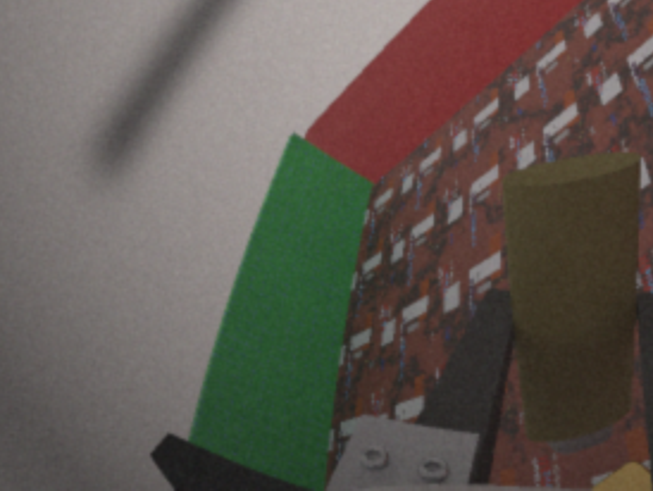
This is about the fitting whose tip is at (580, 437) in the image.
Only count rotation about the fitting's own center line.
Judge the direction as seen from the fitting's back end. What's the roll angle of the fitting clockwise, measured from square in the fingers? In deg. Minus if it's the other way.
-26
